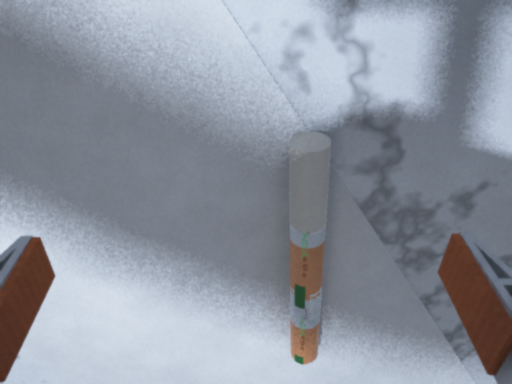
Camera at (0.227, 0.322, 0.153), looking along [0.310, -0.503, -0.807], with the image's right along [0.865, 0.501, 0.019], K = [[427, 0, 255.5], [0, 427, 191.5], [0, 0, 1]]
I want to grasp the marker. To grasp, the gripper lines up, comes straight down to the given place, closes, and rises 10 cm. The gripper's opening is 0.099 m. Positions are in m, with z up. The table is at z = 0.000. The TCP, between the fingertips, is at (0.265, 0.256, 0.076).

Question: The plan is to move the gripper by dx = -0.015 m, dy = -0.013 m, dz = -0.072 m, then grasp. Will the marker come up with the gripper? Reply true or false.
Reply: false
